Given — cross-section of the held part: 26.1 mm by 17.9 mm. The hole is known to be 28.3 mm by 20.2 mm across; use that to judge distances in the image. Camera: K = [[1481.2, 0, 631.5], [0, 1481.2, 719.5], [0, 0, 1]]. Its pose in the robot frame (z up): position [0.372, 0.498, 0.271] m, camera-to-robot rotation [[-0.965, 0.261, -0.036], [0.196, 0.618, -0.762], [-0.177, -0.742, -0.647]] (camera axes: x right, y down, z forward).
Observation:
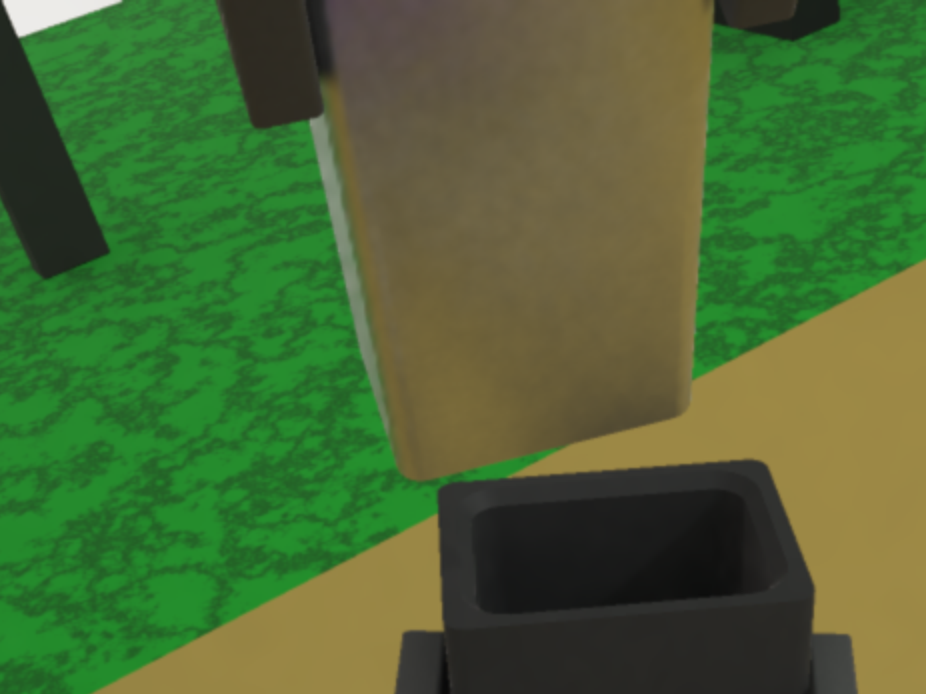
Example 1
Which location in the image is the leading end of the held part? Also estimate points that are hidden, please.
(523, 375)
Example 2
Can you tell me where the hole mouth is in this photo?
(616, 537)
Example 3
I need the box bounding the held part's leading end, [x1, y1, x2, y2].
[362, 276, 690, 484]
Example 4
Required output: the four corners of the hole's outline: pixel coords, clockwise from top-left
(467, 496), (740, 474), (779, 582), (476, 608)
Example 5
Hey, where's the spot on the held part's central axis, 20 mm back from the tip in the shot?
(508, 195)
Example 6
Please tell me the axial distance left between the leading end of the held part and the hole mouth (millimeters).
19.1 mm
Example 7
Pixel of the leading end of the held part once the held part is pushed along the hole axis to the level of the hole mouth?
(536, 558)
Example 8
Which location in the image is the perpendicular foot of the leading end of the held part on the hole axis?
(611, 356)
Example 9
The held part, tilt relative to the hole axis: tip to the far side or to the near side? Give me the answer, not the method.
Far side
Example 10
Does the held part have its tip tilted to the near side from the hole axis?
No
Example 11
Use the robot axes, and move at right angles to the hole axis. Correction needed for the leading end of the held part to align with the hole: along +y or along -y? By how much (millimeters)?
-y, 2.0 mm
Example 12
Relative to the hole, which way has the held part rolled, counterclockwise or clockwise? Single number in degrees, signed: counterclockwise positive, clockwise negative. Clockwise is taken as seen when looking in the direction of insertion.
11
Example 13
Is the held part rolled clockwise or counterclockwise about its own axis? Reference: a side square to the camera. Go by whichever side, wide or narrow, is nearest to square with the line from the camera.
Counterclockwise
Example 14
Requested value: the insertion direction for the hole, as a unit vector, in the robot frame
[0.16, 0.00, -0.99]
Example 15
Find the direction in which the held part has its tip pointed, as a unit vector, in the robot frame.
[0.10, -0.37, -0.92]
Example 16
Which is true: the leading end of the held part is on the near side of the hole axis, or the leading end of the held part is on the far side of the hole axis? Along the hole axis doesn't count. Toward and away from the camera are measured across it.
Near side
